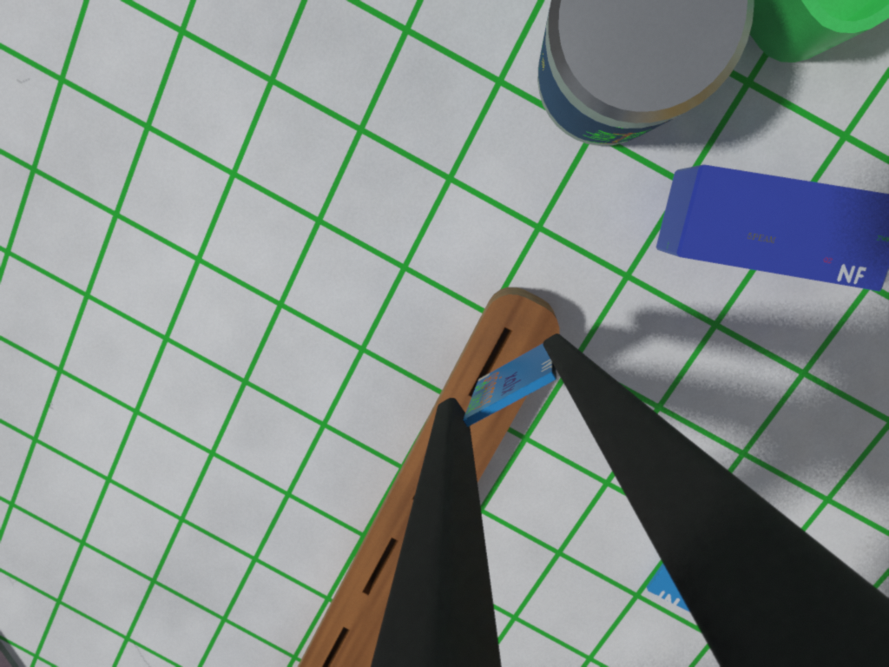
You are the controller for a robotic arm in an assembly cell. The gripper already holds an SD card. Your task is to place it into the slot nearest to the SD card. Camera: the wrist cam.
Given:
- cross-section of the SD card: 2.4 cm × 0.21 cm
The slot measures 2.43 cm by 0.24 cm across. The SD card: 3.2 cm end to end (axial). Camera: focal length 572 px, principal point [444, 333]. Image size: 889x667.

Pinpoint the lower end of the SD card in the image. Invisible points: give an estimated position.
[516, 362]
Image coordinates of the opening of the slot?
[489, 363]
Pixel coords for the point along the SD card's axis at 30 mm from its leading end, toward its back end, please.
[509, 397]
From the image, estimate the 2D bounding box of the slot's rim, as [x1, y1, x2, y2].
[468, 327, 512, 398]
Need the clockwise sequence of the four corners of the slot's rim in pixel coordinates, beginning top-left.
[505, 327], [512, 331], [475, 398], [468, 395]
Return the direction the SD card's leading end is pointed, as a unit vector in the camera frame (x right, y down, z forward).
[0.18, -0.23, 0.96]
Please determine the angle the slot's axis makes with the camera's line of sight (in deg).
16°
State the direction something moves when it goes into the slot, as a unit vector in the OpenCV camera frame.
[0.11, -0.22, 0.97]
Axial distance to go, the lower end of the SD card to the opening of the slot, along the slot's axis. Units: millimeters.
9.8 mm
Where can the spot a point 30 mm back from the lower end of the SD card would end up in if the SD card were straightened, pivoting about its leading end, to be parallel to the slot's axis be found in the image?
[517, 396]
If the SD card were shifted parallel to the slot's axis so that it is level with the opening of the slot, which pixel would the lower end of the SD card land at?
[516, 353]
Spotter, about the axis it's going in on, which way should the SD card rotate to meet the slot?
Counterclockwise
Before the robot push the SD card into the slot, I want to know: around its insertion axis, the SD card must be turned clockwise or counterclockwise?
Counterclockwise
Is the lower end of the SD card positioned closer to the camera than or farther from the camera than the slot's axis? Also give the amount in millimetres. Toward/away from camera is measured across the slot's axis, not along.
Closer, 3.8 mm
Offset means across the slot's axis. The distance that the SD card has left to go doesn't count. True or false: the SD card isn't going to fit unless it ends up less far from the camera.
False
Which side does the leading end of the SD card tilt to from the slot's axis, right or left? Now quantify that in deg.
Right, 4°
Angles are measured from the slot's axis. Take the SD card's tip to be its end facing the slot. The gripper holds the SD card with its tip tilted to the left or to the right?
The tip is tilted to the right.
